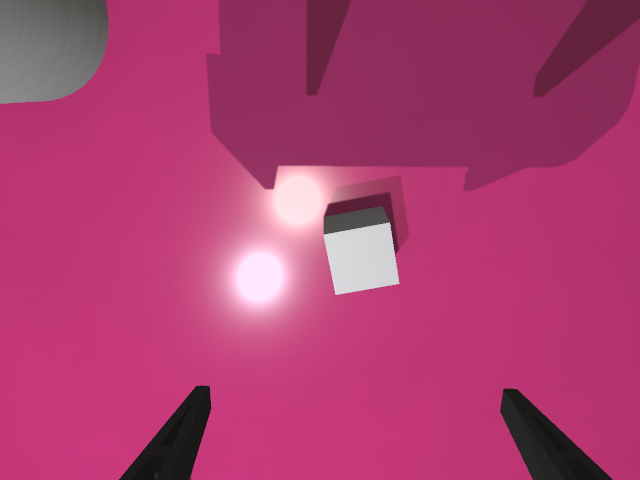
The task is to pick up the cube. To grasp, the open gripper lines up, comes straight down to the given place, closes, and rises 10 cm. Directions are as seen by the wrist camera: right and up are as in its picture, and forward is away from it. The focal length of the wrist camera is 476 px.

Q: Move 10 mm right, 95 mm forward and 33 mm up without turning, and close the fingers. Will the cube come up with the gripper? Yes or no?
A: No

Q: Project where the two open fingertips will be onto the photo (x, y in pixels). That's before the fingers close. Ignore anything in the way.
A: [275, 264] and [447, 266]

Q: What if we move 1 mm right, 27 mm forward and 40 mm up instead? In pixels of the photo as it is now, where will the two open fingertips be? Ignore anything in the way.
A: [231, 255] and [475, 257]

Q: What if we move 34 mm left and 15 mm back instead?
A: [66, 417] and [393, 420]
